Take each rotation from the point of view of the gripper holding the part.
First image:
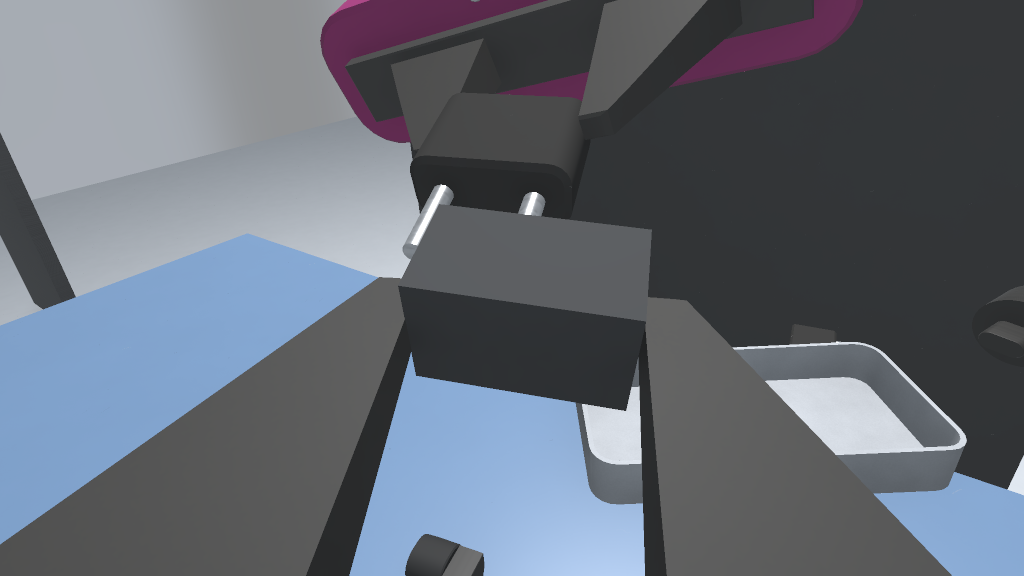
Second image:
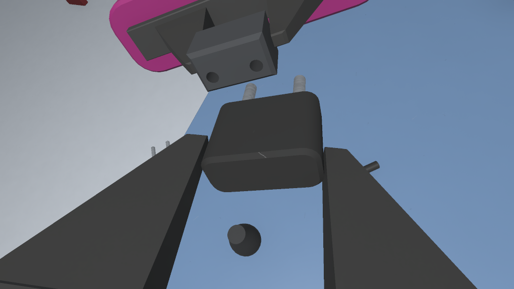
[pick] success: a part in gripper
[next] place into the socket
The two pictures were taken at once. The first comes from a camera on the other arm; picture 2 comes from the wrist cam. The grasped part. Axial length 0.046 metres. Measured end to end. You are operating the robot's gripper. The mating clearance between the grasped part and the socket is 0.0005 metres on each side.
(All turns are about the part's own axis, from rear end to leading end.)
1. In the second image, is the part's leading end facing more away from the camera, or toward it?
away
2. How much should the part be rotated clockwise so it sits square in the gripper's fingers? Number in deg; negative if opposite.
15.9
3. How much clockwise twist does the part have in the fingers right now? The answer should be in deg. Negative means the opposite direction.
-15.9
